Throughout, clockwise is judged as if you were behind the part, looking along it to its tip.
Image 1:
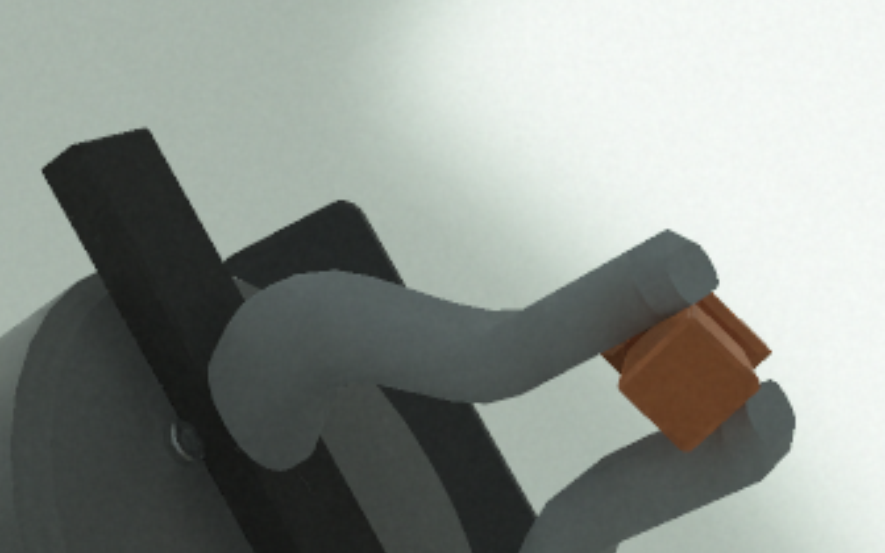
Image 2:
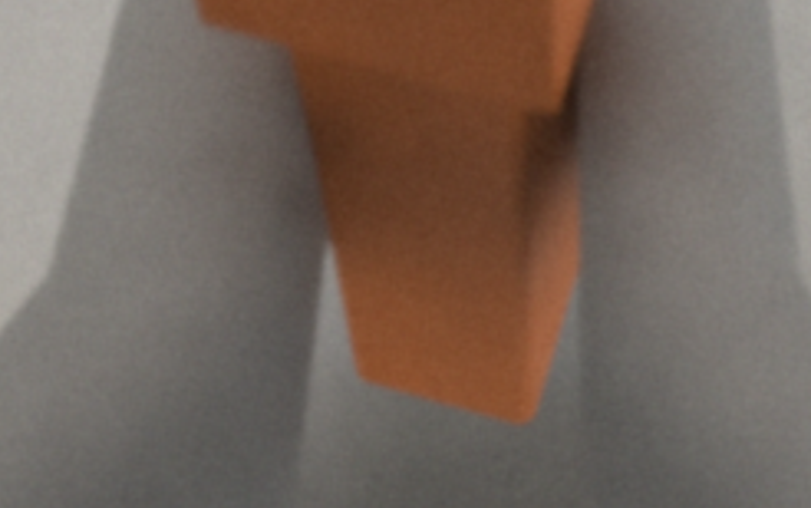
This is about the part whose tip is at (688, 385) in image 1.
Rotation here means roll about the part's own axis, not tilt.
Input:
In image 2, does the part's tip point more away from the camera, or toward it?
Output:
away

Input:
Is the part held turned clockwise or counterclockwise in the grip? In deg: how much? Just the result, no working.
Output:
16° clockwise
